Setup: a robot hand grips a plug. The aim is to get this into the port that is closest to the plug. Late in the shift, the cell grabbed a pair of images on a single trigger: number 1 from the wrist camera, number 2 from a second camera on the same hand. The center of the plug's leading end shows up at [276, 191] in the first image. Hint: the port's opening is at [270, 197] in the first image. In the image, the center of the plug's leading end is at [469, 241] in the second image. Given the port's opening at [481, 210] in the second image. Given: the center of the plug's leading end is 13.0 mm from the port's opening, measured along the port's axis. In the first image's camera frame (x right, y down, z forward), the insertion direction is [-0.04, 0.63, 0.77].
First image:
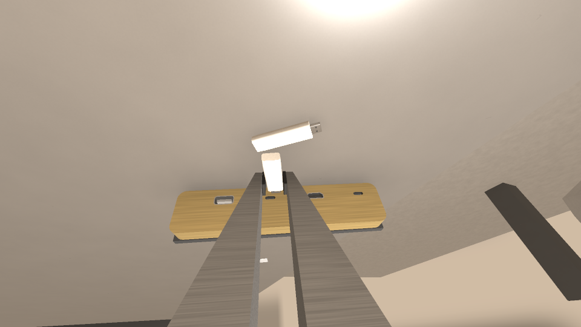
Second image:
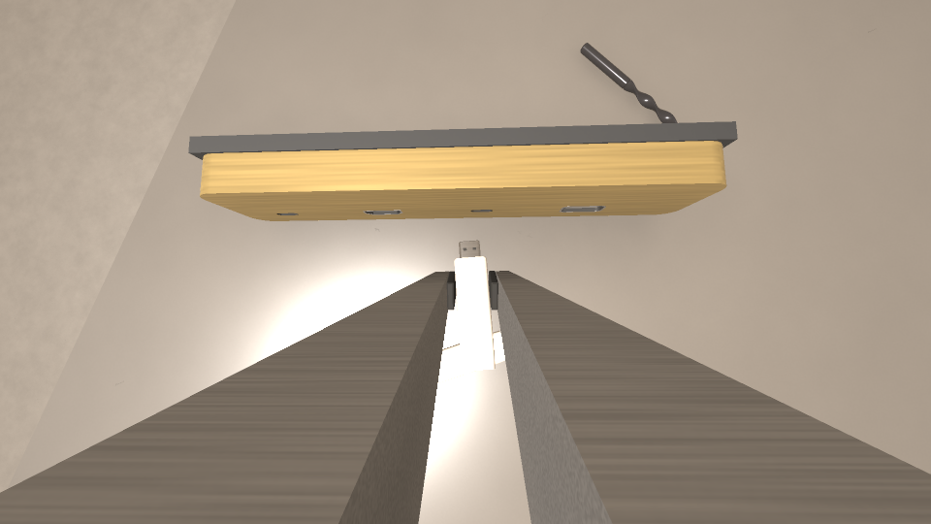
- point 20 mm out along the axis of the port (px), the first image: [269, 185]
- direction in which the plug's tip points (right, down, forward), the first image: [0.02, 0.57, 0.82]
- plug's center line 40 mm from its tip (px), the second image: [476, 345]
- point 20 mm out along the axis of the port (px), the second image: [482, 259]
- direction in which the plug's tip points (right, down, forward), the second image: [-0.07, -0.98, 0.19]
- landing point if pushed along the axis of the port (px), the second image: [468, 209]
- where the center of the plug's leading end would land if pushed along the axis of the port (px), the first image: [276, 199]
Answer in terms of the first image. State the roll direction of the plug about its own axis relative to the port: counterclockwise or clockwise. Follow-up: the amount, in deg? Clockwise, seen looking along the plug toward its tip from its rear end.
Hard to tell from this view: somewhere between 22° clockwise and 7° counterclockwise. A closer look or another angle would help.
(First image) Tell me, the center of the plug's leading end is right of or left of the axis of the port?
right
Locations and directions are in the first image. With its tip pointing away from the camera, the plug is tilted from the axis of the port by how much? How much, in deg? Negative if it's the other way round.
4
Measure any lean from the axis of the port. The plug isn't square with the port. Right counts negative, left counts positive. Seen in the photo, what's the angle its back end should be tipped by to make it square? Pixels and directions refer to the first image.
-4°
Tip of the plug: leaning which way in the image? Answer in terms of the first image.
Right
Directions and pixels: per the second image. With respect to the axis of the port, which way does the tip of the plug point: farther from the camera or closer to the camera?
farther
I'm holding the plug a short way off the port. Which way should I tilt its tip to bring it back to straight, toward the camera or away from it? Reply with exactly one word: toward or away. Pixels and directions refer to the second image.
toward
